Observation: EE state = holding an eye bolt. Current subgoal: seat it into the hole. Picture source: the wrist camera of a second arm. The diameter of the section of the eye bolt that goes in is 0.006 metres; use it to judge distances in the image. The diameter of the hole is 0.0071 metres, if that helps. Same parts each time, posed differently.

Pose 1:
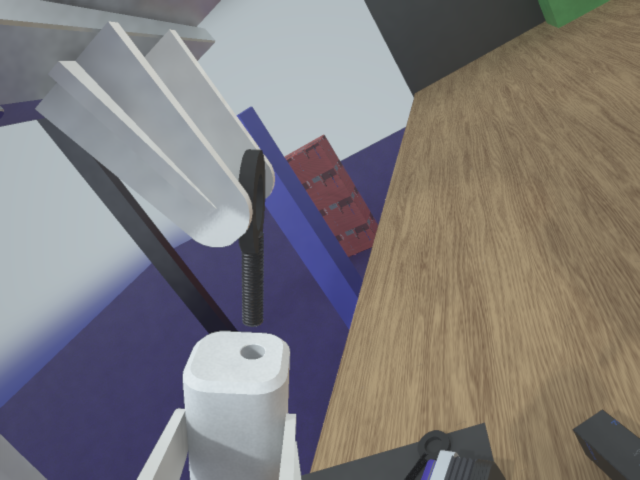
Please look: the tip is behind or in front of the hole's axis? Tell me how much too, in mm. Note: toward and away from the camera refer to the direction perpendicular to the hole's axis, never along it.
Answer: 0 mm

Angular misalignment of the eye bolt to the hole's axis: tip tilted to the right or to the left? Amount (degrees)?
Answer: 0°

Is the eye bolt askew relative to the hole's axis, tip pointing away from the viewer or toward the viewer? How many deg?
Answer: 0°

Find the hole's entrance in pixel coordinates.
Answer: x=252, y=351

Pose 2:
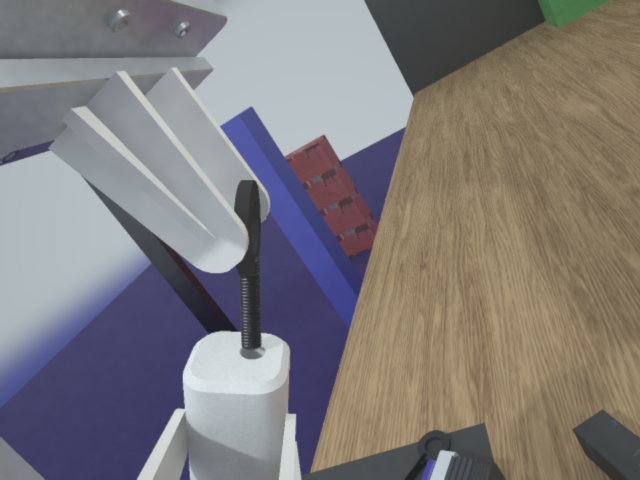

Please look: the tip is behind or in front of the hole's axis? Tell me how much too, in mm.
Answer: 1 mm behind

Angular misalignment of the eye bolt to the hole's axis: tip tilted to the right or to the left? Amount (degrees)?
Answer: 1° right

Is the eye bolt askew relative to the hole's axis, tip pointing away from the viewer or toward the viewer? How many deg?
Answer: 7° toward

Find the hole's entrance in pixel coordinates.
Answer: x=252, y=351

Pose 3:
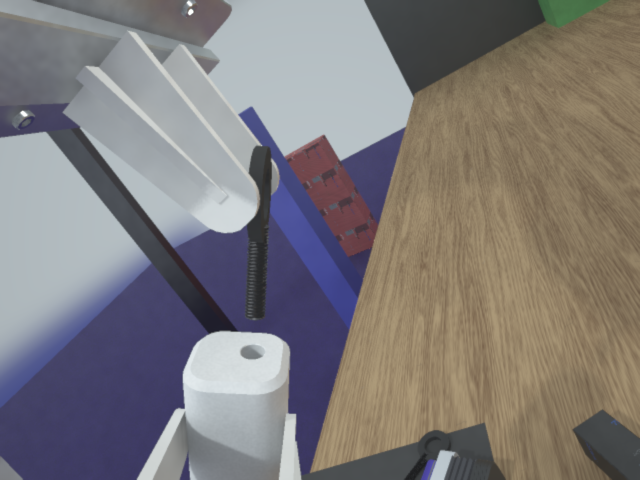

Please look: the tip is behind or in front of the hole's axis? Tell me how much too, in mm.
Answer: 3 mm behind

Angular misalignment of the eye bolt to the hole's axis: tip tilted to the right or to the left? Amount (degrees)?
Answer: 2° left

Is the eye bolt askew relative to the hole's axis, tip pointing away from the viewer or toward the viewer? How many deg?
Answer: 10° toward

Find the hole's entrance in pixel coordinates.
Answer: x=252, y=351

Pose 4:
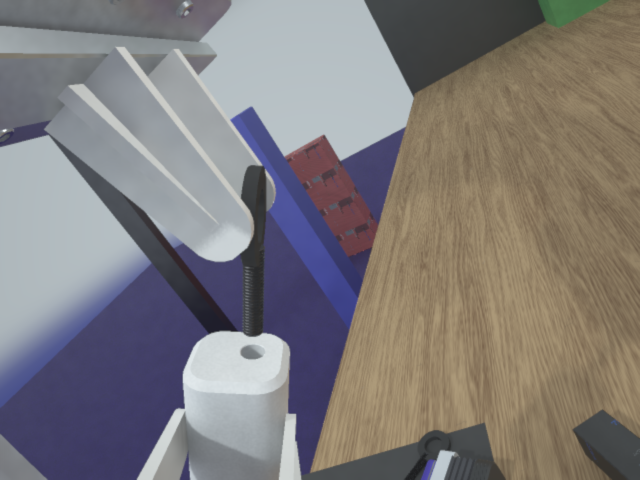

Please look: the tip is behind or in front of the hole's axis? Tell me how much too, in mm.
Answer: 1 mm behind

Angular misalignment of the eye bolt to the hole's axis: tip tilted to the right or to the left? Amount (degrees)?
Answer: 1° left

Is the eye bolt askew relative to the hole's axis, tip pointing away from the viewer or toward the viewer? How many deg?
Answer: 0°

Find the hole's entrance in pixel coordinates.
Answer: x=252, y=351

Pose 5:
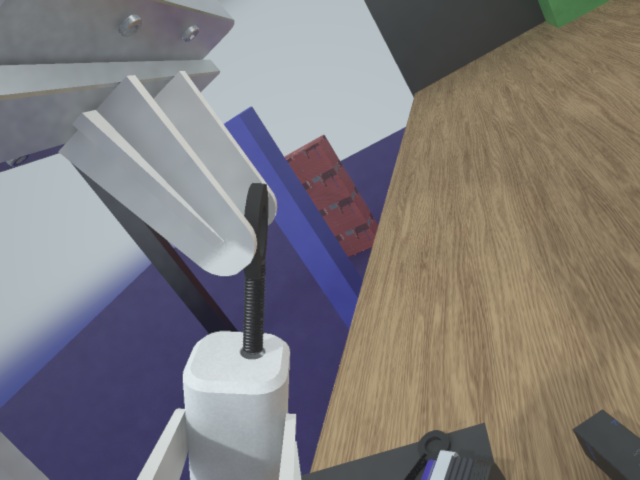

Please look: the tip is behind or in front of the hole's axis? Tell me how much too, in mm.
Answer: 0 mm

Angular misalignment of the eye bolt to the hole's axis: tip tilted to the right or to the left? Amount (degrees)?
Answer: 2° left

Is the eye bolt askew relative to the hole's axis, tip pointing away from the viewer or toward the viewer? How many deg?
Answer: 9° toward

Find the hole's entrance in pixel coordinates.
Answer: x=252, y=351

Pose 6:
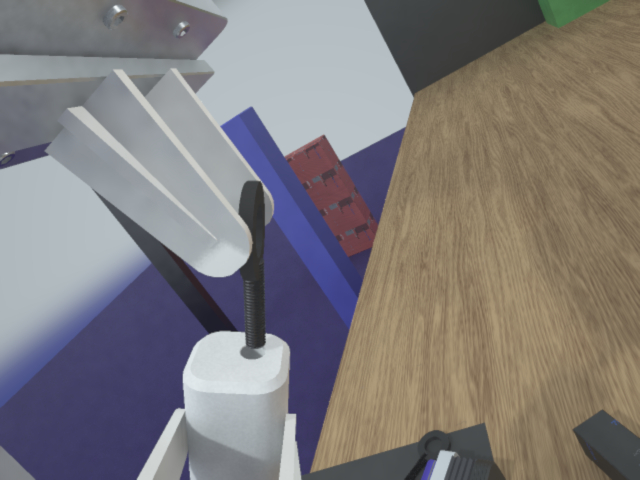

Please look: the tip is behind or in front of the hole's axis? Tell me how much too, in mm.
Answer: 1 mm behind

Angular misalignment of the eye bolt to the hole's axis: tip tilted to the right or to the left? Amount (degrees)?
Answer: 1° right

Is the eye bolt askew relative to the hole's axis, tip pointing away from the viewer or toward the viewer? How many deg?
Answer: 0°

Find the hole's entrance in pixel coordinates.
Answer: x=252, y=351

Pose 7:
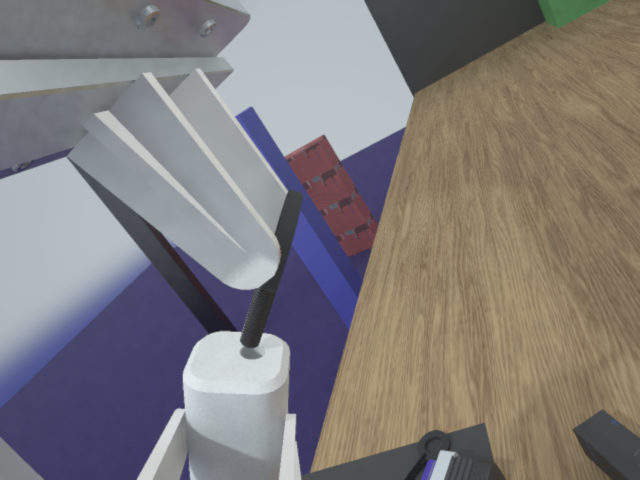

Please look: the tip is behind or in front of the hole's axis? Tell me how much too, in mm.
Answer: 1 mm behind

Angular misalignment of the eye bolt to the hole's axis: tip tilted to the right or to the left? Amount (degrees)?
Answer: 13° left

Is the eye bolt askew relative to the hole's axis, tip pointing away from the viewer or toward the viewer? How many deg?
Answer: 9° away

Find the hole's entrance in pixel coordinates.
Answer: x=252, y=351

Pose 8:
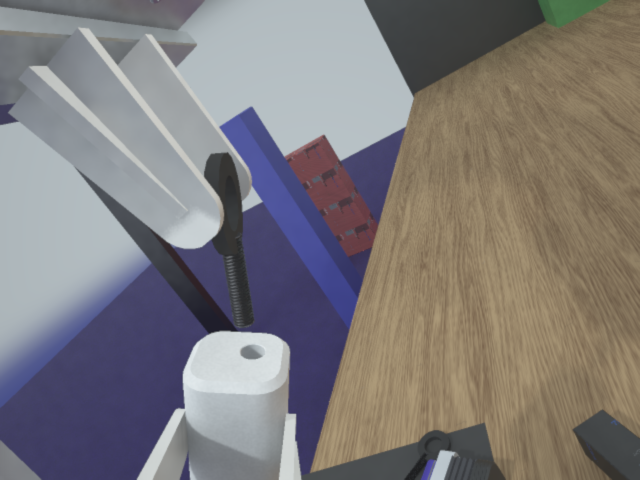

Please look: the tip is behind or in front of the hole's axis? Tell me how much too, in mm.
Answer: 1 mm behind

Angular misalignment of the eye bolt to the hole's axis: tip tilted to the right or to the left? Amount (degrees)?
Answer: 7° right

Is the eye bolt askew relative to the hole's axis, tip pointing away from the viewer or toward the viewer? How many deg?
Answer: 2° toward

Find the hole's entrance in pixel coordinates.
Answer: x=252, y=351
